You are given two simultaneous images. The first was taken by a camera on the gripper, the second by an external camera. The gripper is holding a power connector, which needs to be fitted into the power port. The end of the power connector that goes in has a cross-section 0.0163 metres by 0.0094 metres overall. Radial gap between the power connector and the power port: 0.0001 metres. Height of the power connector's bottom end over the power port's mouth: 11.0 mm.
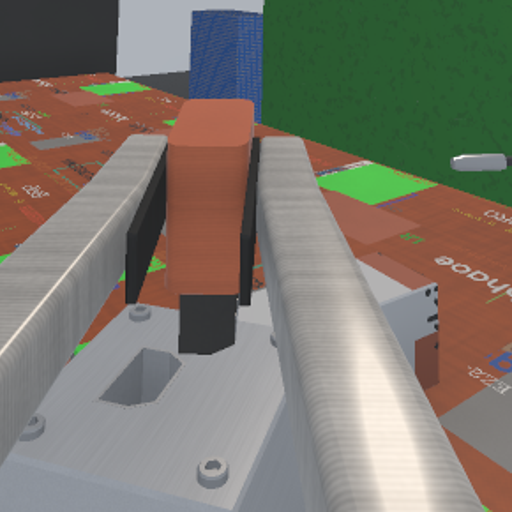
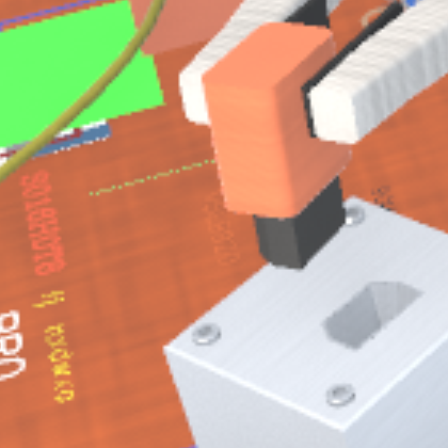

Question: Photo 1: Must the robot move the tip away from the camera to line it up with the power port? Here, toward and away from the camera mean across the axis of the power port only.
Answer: Yes
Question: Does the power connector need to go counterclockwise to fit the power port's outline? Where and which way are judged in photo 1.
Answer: No
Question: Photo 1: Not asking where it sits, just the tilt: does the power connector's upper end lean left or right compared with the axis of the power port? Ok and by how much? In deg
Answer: 1° left
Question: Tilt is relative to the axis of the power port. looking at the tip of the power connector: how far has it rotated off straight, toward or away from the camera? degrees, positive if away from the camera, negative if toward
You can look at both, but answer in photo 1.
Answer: +8°
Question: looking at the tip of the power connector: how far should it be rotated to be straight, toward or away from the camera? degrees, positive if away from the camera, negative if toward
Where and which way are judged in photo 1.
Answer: -8°
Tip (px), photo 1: [211, 323]
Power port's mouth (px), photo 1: [145, 377]
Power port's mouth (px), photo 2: [367, 312]
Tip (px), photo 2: [301, 243]
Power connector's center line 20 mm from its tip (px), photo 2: [283, 143]
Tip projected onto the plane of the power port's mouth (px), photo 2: [314, 291]
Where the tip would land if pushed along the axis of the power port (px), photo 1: [209, 389]
